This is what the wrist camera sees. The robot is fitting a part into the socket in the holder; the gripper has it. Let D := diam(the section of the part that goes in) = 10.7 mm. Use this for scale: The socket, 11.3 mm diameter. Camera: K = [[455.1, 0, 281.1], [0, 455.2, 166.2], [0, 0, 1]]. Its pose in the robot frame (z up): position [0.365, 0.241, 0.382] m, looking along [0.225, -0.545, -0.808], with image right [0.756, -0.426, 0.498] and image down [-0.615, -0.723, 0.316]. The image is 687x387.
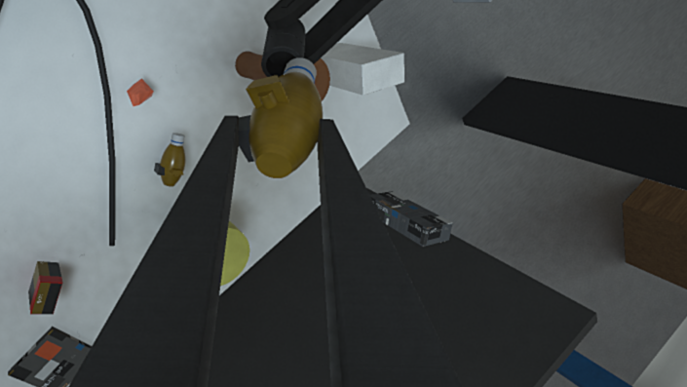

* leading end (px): (301, 70)
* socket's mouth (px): (282, 65)
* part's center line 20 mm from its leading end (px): (290, 106)
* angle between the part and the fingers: 11°
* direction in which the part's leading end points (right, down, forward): [0.19, -0.71, 0.68]
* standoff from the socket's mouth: 1.4 mm
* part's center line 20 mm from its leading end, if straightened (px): (298, 105)
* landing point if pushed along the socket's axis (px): (301, 68)

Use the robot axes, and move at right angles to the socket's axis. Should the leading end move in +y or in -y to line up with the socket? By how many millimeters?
+y, 3.6 mm

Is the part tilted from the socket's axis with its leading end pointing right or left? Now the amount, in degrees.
right, 7°

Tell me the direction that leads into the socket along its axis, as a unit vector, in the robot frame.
[0.64, 0.08, -0.76]

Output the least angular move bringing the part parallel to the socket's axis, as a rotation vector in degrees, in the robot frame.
[0, 7, 1]

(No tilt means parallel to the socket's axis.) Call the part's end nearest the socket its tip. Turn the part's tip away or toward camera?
away

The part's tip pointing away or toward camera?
toward
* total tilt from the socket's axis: 7°
